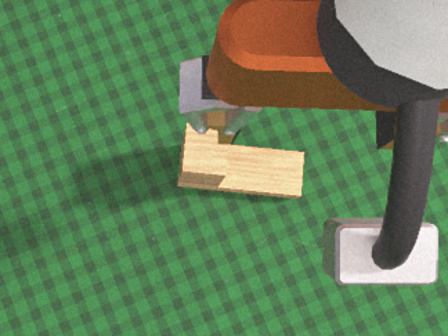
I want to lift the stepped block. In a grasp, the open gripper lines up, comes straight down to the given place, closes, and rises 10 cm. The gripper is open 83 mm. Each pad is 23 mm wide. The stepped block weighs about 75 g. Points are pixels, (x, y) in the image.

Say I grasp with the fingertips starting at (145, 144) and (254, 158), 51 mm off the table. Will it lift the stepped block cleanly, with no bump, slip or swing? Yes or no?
Yes
